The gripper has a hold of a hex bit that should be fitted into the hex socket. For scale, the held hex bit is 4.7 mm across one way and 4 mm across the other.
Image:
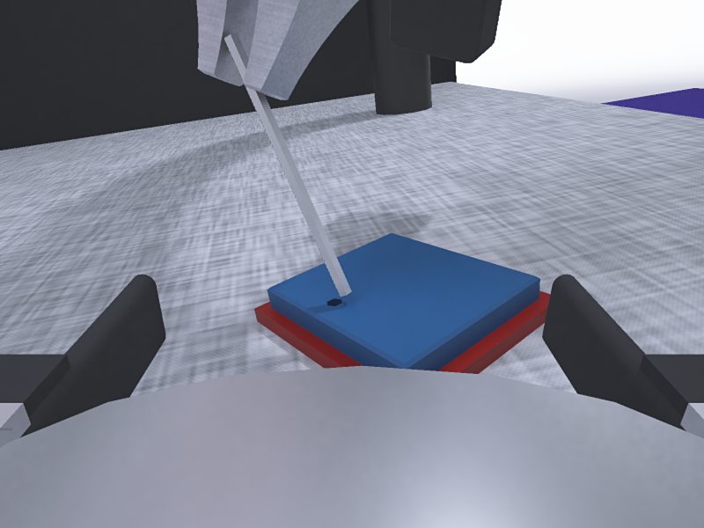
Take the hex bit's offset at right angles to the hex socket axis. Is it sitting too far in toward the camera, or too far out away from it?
Too far in toward the camera
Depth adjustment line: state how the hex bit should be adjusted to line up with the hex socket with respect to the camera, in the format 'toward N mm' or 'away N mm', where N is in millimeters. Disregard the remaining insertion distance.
away 2.2 mm
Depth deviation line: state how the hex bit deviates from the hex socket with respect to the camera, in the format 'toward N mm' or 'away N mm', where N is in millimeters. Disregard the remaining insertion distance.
toward 2.2 mm
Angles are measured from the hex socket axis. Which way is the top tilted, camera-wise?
Away from the camera.
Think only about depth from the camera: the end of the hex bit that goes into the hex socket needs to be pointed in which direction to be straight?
Away from the camera
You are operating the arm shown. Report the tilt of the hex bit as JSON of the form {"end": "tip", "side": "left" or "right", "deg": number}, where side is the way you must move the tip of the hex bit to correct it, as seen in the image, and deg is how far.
{"end": "tip", "side": "left", "deg": 15}
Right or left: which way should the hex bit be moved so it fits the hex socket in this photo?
left
